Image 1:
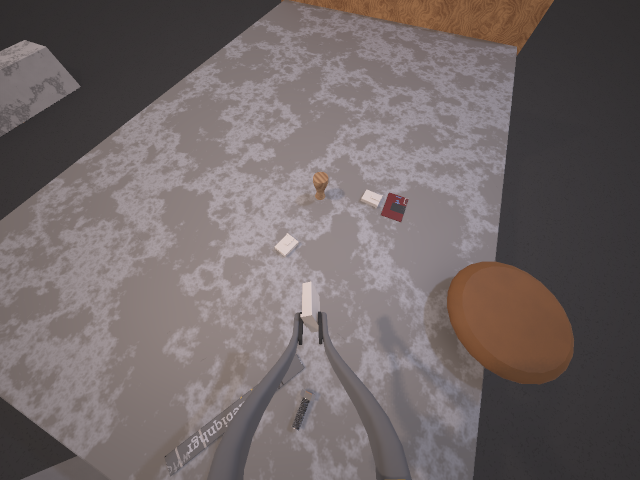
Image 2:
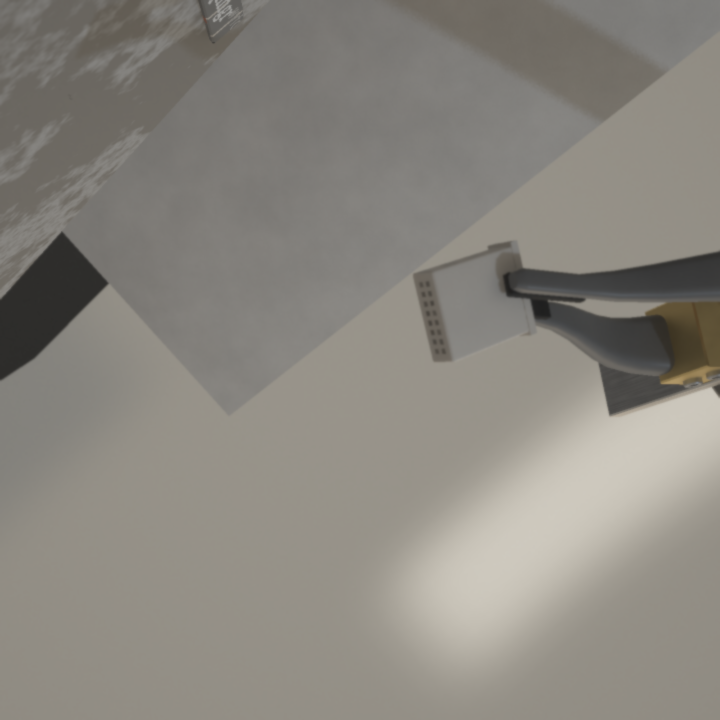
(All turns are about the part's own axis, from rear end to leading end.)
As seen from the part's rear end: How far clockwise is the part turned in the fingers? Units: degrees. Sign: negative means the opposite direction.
-17
